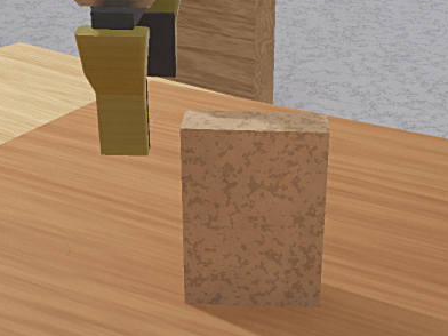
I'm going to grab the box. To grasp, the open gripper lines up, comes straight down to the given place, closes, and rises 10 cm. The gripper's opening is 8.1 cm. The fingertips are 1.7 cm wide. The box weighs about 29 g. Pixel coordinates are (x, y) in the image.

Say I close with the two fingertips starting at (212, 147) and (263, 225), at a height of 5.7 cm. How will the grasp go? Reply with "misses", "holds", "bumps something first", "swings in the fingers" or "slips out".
holds
